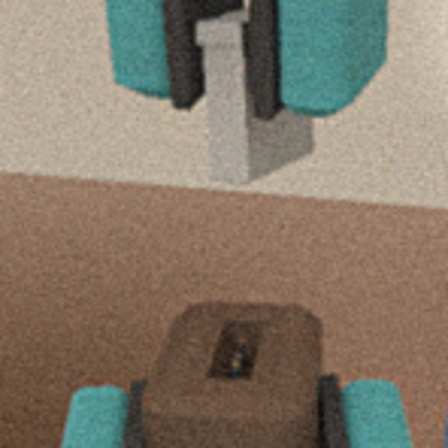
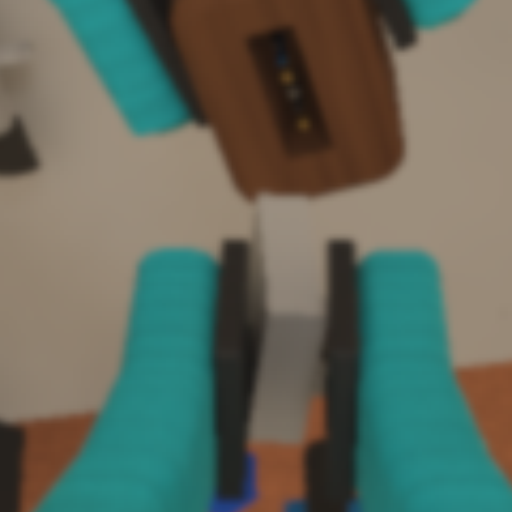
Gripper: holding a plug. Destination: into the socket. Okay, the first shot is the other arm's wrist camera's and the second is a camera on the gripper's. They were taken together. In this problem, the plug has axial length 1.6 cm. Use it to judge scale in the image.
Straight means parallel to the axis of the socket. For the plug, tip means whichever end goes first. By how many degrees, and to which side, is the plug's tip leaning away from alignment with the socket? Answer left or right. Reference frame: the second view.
3 degrees, left
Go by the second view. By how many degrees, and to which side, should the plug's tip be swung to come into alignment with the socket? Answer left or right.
3 degrees, right
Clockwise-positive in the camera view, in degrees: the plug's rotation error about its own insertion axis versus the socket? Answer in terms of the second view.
23°
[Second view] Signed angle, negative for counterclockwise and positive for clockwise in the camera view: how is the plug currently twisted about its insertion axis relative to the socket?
23°
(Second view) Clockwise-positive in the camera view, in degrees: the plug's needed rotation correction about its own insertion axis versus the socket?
-23°
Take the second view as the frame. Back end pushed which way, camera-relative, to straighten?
Toward the camera.
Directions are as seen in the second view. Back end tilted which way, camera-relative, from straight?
Away from the camera.
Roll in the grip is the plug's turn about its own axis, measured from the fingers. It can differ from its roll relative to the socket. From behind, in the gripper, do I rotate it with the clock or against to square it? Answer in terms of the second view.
against
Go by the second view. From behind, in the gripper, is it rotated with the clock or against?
with
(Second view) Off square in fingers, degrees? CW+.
+7°
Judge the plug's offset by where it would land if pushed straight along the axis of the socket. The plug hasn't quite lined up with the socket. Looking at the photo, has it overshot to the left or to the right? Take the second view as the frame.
It has overshot to the left.
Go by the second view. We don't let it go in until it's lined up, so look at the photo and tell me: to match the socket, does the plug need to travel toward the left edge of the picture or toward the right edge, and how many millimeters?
Toward the right edge, 2.2 mm
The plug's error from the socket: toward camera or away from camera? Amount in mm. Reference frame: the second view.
Away from camera, 3.6 mm.
